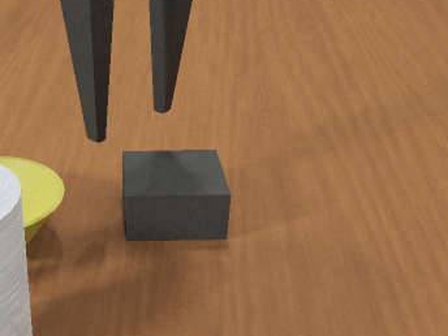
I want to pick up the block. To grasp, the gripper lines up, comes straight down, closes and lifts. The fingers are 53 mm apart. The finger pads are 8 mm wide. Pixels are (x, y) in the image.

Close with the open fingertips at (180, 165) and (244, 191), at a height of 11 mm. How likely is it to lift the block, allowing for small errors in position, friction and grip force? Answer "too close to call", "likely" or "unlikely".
unlikely
